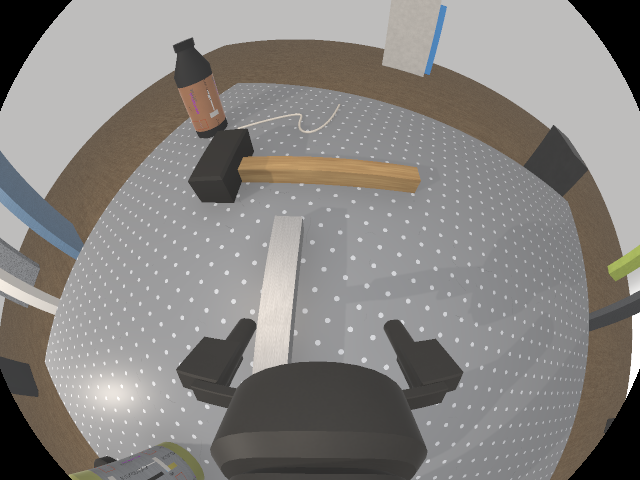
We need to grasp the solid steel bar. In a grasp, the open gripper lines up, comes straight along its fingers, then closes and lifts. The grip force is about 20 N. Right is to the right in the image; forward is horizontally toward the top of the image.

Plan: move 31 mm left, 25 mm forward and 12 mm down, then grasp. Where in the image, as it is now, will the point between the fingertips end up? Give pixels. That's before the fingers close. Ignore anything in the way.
(280, 296)

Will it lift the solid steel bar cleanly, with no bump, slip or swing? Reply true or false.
true
